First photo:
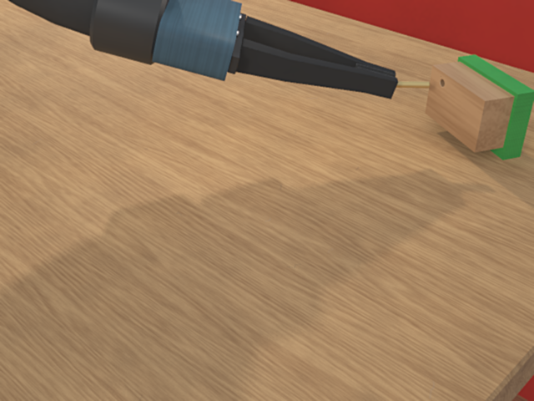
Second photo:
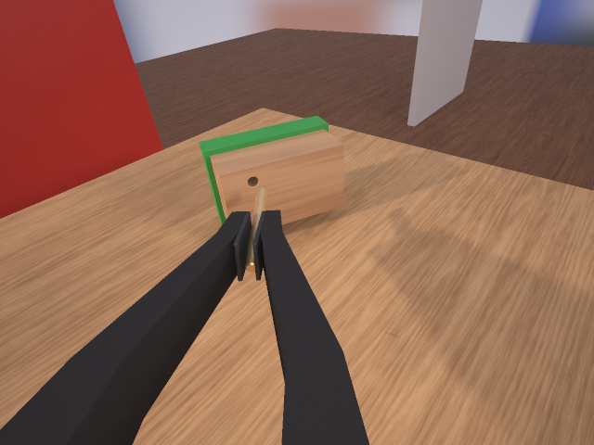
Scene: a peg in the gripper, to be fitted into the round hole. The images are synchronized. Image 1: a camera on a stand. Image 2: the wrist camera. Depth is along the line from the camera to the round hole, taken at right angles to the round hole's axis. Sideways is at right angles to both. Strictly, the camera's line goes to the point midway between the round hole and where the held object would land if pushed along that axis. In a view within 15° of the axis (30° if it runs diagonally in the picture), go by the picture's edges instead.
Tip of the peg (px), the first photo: [429, 84]
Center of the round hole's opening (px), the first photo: [442, 83]
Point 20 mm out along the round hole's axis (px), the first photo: [420, 86]
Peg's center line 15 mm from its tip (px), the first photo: [410, 84]
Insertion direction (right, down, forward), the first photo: [0.94, -0.17, 0.30]
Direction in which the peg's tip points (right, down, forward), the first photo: [1.00, 0.02, -0.02]
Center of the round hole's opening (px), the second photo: [253, 182]
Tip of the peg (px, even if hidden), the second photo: [262, 191]
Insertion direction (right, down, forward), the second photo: [-0.37, -0.54, 0.75]
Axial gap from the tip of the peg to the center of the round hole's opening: 13 mm
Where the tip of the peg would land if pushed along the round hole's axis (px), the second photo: [255, 180]
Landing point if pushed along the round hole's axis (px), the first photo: [443, 82]
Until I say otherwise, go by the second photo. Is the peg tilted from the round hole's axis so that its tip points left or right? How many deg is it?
21° right
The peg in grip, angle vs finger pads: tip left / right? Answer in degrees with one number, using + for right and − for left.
0
